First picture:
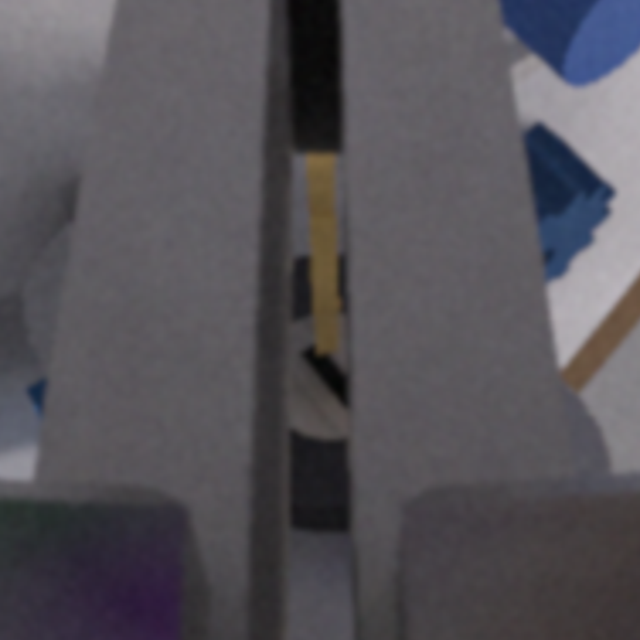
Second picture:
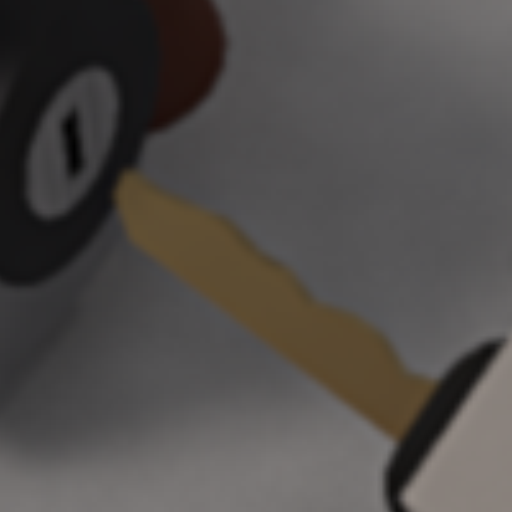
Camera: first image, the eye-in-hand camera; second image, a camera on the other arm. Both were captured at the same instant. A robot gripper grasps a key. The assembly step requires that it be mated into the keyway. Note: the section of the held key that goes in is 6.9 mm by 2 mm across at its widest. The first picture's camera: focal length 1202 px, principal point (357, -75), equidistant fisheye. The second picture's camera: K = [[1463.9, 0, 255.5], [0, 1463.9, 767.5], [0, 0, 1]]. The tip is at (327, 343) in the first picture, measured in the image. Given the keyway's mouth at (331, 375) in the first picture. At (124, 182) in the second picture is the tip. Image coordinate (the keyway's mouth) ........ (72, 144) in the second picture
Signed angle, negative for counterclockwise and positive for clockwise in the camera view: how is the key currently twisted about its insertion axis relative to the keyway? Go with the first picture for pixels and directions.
36°

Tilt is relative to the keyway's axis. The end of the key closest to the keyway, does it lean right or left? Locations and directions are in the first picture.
It leans right.

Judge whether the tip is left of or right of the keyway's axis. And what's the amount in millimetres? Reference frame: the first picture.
left, 0.4 mm

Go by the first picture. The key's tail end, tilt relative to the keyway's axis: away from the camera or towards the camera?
away

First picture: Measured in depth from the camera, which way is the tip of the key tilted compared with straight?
Toward the camera

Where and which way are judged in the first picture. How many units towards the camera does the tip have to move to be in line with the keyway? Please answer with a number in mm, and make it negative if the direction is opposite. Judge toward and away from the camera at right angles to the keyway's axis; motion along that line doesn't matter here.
0.7

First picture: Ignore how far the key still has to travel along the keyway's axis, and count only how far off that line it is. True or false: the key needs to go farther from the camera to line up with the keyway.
False
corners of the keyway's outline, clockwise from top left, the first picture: (298, 353), (317, 340), (364, 396), (345, 410)
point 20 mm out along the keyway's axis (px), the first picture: (334, 276)
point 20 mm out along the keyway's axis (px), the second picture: (265, 252)
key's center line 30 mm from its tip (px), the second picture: (400, 391)
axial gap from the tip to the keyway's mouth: 5.5 mm
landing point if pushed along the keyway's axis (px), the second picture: (72, 152)
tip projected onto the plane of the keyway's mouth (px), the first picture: (326, 367)
